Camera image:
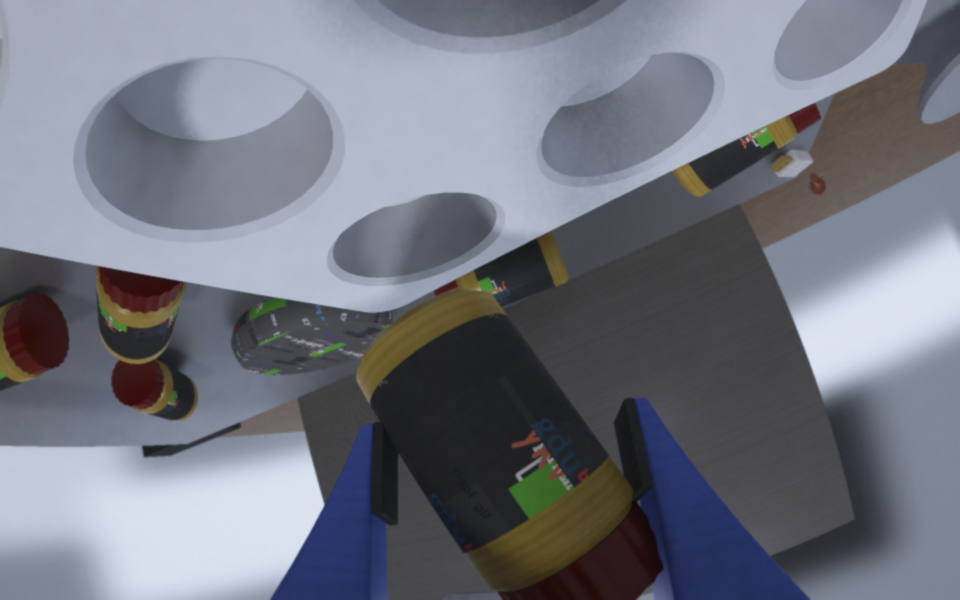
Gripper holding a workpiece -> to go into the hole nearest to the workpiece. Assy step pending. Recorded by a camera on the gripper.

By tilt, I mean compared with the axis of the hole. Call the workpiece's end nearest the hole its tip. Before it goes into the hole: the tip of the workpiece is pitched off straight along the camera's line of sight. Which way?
Away from the lens
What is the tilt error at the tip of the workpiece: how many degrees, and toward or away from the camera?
5.8° away from the camera
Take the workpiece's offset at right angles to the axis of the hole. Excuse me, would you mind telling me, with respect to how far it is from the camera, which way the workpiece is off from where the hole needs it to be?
Too far from the camera
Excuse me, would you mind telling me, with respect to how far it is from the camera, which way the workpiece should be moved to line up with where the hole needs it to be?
Nearer the camera
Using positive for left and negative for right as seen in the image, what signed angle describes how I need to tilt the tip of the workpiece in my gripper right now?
-15.9°
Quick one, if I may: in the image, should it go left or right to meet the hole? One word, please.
right
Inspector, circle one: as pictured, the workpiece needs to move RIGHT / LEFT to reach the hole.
Right
